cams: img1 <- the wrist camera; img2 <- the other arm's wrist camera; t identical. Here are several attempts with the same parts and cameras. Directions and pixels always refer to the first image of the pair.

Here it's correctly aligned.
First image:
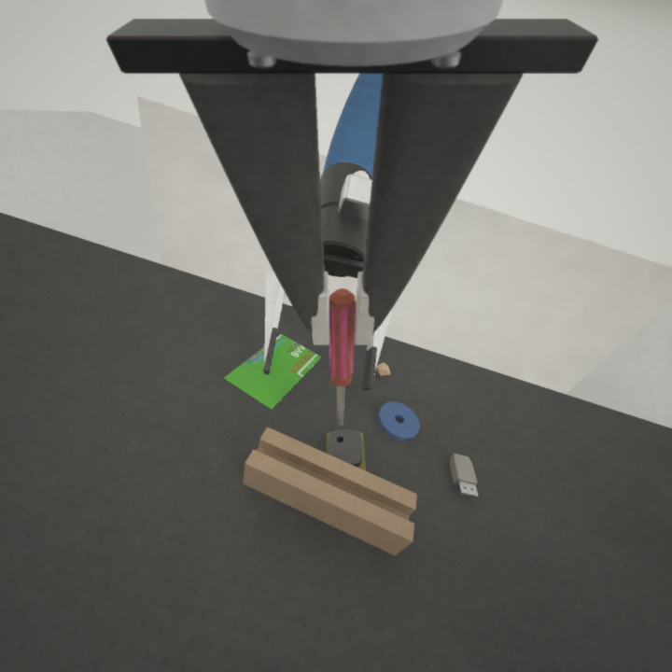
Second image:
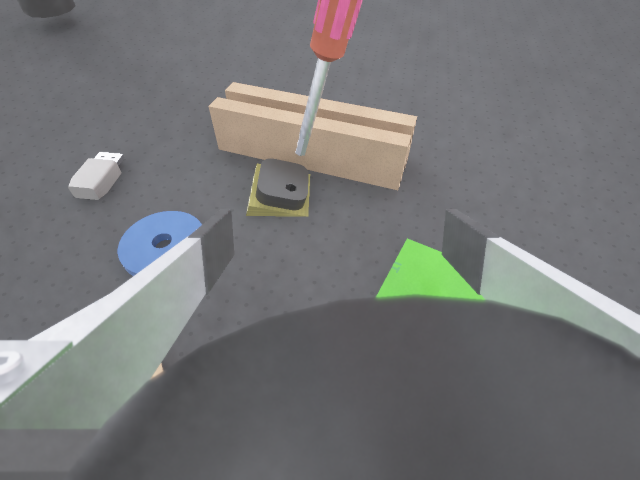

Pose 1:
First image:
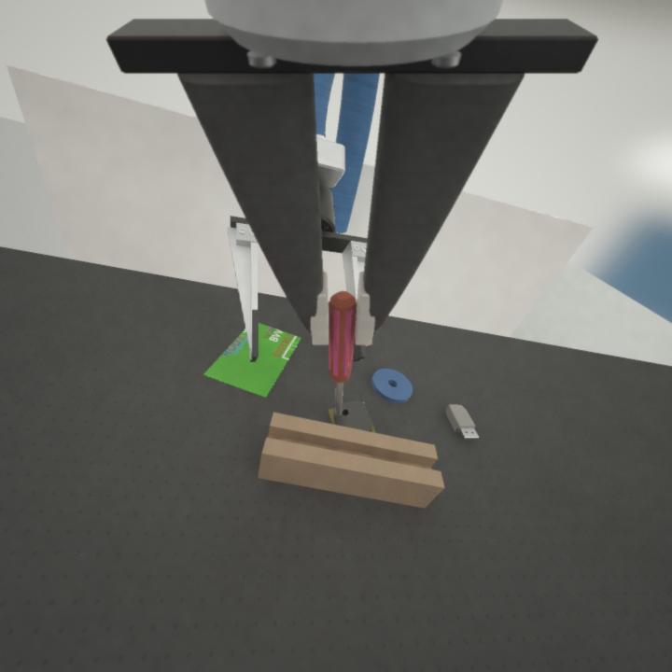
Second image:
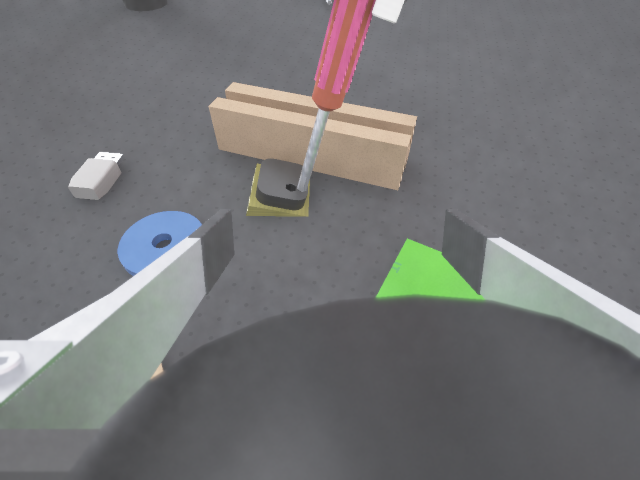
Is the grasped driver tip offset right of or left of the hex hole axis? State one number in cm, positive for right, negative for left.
-0.53

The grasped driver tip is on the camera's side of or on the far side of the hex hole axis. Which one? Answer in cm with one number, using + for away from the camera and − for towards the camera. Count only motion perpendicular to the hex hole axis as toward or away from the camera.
-0.14

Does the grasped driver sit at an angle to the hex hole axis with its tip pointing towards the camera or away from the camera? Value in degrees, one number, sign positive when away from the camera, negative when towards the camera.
4

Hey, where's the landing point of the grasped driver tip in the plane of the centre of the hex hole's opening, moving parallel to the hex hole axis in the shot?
(338, 413)

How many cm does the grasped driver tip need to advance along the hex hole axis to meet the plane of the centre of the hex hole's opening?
0.03 cm

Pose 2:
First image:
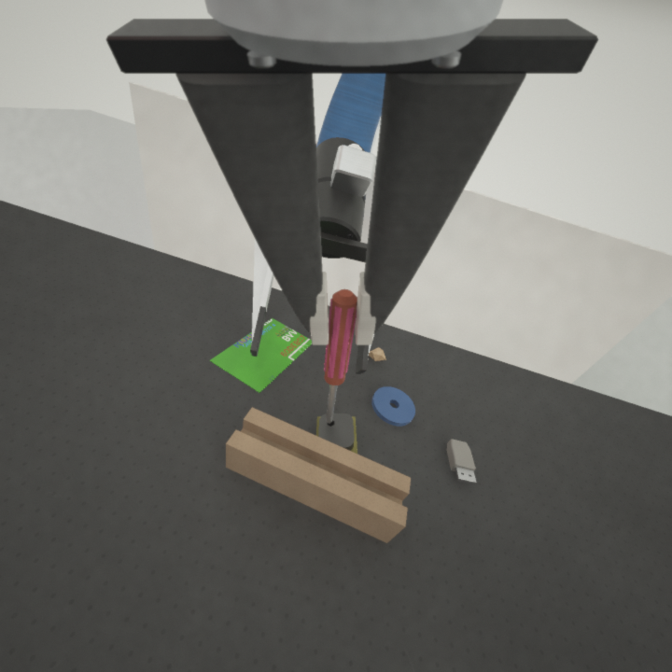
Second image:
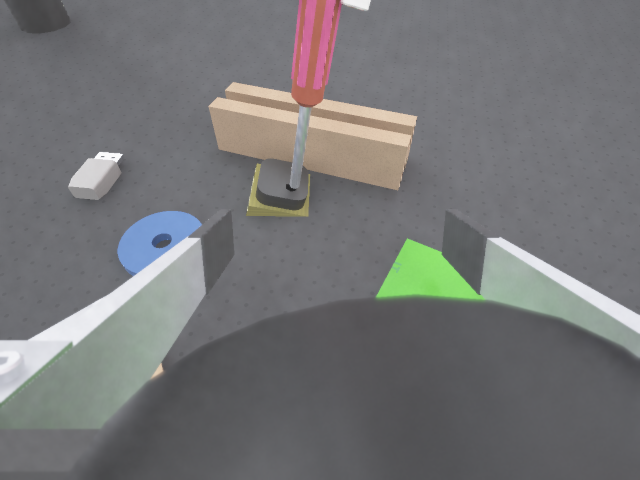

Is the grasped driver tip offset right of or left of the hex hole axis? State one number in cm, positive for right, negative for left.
-0.13

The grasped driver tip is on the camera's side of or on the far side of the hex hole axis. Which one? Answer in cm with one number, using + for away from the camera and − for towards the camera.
0.06

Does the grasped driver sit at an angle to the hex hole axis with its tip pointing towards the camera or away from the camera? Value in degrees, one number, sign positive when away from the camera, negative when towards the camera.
1

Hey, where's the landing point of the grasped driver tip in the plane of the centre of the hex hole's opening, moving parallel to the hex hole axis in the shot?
(329, 422)

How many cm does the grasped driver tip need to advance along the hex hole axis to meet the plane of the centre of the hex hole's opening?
0.19 cm

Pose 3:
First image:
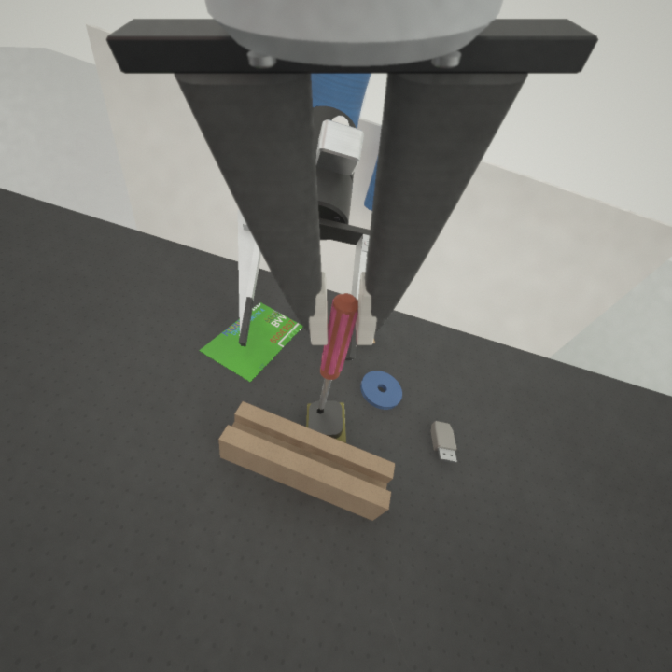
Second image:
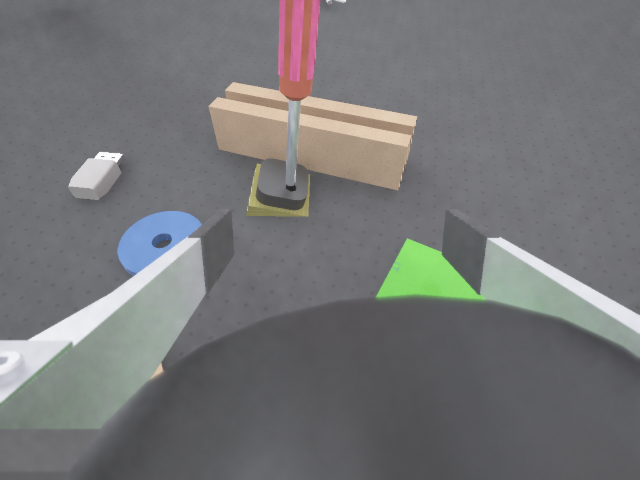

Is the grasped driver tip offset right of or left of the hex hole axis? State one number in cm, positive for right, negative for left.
0.11

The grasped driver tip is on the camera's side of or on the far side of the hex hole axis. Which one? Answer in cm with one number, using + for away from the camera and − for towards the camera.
0.12

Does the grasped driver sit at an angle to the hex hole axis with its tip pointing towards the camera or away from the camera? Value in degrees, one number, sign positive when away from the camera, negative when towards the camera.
3

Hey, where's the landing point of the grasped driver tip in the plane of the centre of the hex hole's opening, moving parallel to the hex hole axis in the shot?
(321, 409)

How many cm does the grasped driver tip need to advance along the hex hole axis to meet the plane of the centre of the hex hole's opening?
0.36 cm
